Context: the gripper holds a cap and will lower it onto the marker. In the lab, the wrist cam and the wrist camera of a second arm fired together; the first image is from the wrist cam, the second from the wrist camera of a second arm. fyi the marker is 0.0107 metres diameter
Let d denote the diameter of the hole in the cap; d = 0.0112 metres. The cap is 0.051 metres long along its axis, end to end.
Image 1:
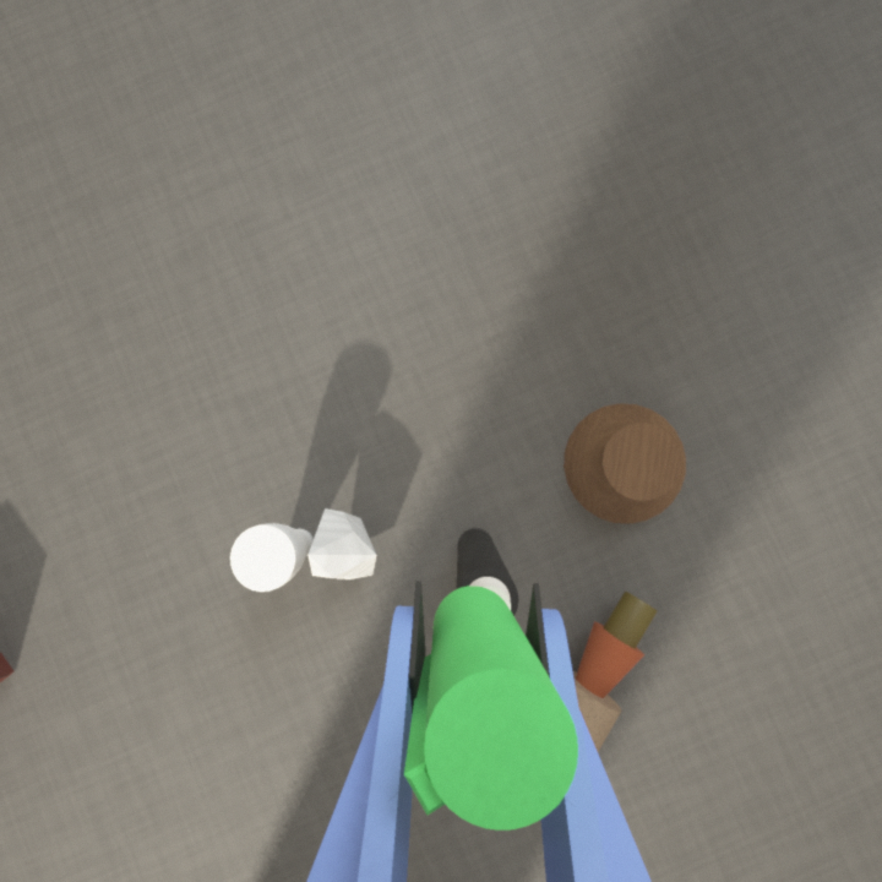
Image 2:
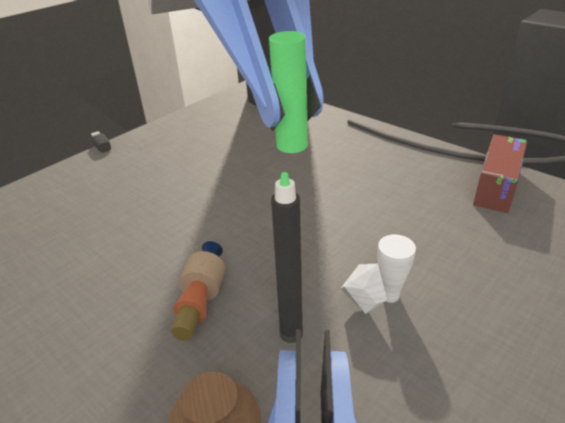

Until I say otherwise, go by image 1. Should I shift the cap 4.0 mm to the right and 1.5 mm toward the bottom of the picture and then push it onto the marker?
Yes. It's already straight, so go ahead.
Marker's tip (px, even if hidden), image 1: x=490, y=614
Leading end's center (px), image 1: x=473, y=626
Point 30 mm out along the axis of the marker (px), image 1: x=500, y=659
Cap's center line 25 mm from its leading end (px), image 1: x=482, y=667
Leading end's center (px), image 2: x=292, y=145
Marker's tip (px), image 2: x=284, y=173
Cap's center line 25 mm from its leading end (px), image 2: x=289, y=96
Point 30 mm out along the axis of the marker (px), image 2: x=282, y=118
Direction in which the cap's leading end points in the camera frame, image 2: [0.05, 0.77, 0.63]
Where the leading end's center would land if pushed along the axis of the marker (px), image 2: x=293, y=173
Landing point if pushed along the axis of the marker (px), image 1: x=471, y=606
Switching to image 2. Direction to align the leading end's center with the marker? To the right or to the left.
Left
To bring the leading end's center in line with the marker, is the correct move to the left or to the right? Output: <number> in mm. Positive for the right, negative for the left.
-4.3
